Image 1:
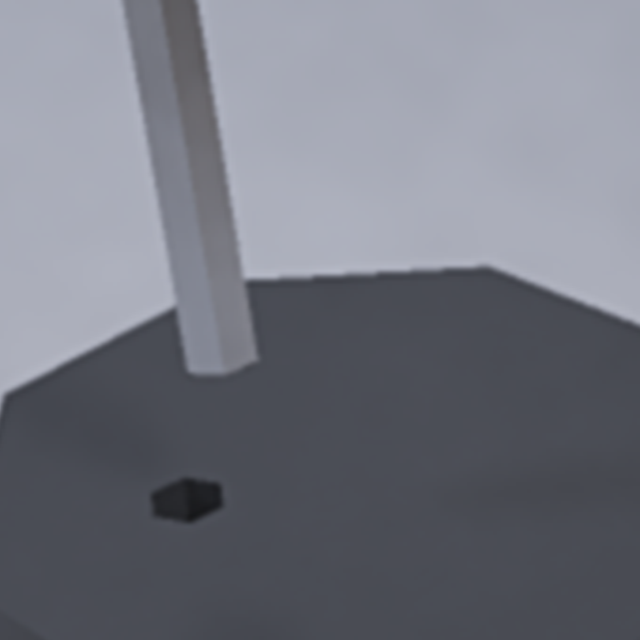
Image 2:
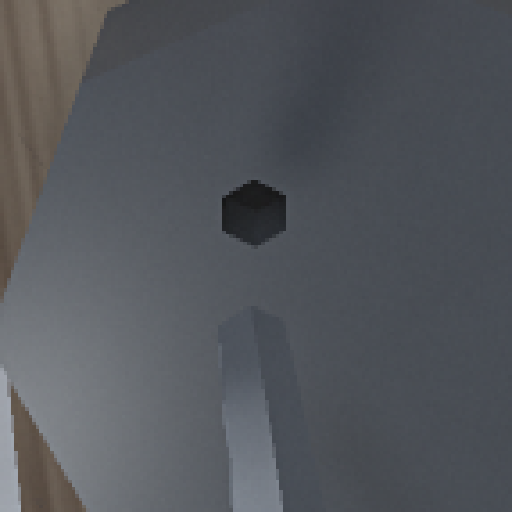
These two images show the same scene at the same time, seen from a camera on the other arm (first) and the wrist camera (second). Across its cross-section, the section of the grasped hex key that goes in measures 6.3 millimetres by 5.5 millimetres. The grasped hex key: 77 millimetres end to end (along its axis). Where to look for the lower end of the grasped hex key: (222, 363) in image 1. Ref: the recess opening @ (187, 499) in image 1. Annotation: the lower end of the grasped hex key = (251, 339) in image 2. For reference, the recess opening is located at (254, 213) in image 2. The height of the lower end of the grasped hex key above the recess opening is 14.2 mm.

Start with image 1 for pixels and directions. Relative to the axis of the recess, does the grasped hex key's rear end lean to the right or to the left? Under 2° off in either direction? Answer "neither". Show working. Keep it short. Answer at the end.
Tip at (222, 363)
20 mm back along its center line: (181, 125)
If it were straight, that would be at (202, 134)
The difference has a component of 19.2 px to the left
At about 13.36 px/mm, that's 19.2 / 13.36 = 1.4 mm
Its rear end leans asin(1.4 / 20) = 4° that way, so its tip points to the right
Final answer: Left
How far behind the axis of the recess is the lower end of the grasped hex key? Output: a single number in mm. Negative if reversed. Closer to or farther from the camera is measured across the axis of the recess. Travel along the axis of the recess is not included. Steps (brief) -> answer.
Image 1: tip at (222, 363), recess at (187, 499)
Image 2: tip at (251, 339), recess at (254, 213)
Let g be the gap along the axis, d the offset away from image 1's camera, and s the offset to the right in image 1
s ≈ 3.9 mm
In image 1 it looks 10.2 mm out along the axis: 0.82 g + 0.57 d - 0.01 s = 10.2
In image 2 it looks 0.0 mm across the axis (right is positive): 0.85 d + 0.52 s = 0.0
Solving: g = 14.1 mm, d = -2.4 mm
Final answer: -2.4
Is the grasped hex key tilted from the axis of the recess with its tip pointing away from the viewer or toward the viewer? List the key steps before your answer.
If it were straight, the grasped hex key would be seen about 59° from end-on
It's seen about 66° from end-on
Its rear end leans 66 - 59 = 7° away from the viewer, so its tip points toward the viewer
Final answer: Toward
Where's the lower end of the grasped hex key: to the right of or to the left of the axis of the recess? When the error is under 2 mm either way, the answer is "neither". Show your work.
Tip at (222, 363), recess at (187, 499)
Gap along the axis ≈ 14.2 mm
Pushed straight in, it lands at (235, 510)
Its miss has a component of 47.3 px to the right
Scale that way ≈ 12.22 px/mm
Offset = 47.3 / 12.22 = 3.9 mm
Final answer: Right
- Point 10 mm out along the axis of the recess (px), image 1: (176, 397)
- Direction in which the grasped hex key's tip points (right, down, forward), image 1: [0.11, 0.95, 0.31]
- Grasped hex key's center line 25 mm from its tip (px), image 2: (275, 497)
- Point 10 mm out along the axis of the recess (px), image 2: (253, 265)
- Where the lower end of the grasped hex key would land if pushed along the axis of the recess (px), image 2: (253, 258)
